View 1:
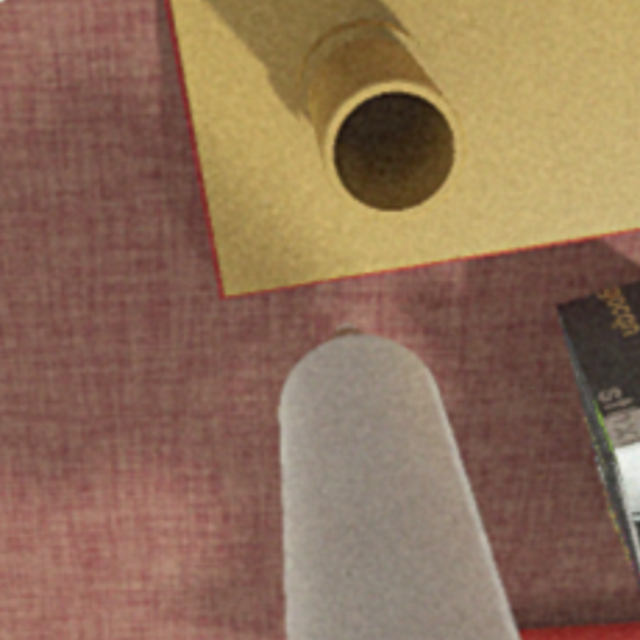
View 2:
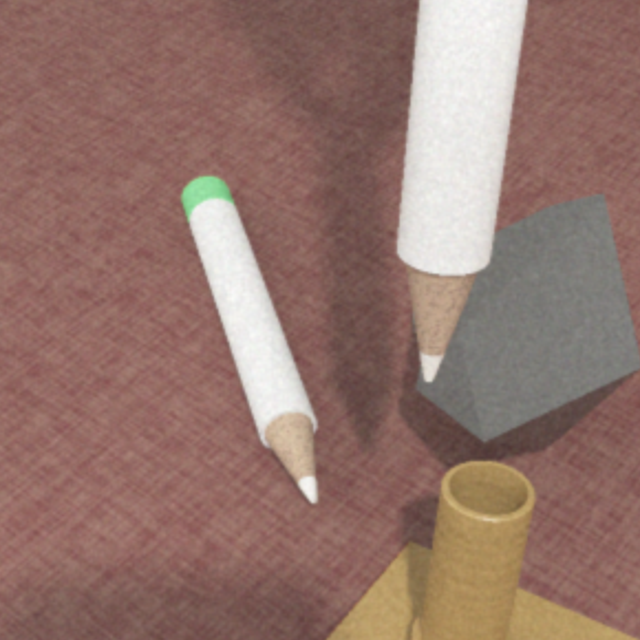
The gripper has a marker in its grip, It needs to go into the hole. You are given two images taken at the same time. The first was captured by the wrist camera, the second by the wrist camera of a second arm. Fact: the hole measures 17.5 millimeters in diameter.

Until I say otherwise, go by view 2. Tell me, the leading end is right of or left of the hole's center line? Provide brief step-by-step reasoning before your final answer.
Leading end at [428, 379], hole at [488, 488]
Gap along the axis ≈ 32.0 mm
Pushed straight in, it lands at [412, 504]
Its miss has a component of 72.5 px left
Scale that way ≈ 4.66 px/mm
Offset = 72.5 / 4.66 = 15.6 mm
Answer: left
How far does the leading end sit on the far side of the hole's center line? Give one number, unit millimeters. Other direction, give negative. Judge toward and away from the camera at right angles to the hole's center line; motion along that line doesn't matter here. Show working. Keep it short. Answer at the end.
View 2: leading end at [428, 379], hole at [488, 488]
View 1: leading end at [345, 328], hole at [393, 152]
Let g be the gap along the axis, d the offset away from view 2's camera, and s the offset to the right in view 2
s ≈ -15.6 mm
In view 2 it looks 19.0 mm out along the axis: 0.79 g + 0.62 d + 0.02 s = 19.0
In view 1 it looks 17.3 mm out along the axis: 0.22 g - 0.97 d - 0.08 s = 17.3
Solving: g = 31.8 mm, d = -9.3 mm
Answer: -9.3
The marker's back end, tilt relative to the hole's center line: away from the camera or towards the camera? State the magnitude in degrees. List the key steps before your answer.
If it were straight, the marker would be seen about 57° from end-on
It's seen about 57° from end-on
Its back end leans 57 - 57 = 0°
Answer: 0 degrees
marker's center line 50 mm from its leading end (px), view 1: [375, 498]
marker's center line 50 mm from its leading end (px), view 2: [457, 135]
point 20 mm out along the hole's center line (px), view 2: [501, 414]
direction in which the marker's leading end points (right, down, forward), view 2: [-0.09, 0.82, 0.57]
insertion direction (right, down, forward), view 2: [-0.09, 0.81, 0.58]
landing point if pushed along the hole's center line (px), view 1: [331, 259]
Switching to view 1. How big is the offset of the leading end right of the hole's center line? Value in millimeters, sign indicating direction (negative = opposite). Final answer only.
-8.4
